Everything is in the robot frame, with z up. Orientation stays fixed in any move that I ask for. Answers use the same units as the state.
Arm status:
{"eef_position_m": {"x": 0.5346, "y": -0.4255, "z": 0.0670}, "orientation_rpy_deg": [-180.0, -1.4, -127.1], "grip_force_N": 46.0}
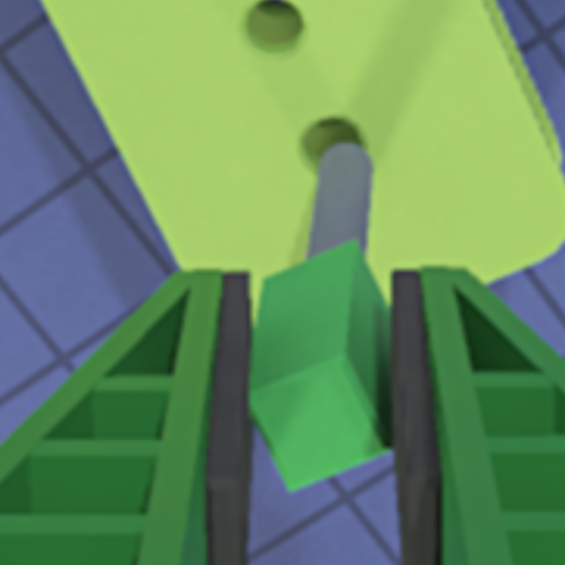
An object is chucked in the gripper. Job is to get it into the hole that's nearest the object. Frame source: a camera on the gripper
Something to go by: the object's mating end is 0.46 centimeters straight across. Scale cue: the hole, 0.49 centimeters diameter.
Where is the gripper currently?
{"x": 0.5346, "y": -0.4255, "z": 0.0670}
